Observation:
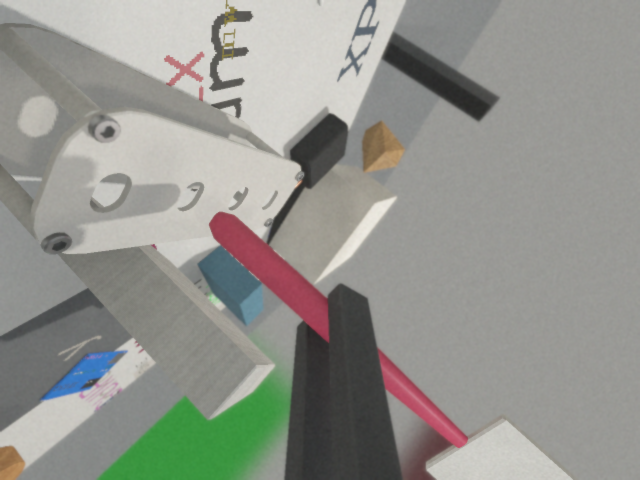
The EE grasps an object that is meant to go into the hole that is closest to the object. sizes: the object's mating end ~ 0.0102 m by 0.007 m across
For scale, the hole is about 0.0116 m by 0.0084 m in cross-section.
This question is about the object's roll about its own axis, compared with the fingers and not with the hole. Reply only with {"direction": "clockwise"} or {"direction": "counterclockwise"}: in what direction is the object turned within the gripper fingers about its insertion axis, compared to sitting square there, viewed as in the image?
{"direction": "clockwise"}

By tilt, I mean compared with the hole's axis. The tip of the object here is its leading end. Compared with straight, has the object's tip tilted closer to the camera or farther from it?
Closer to the camera.
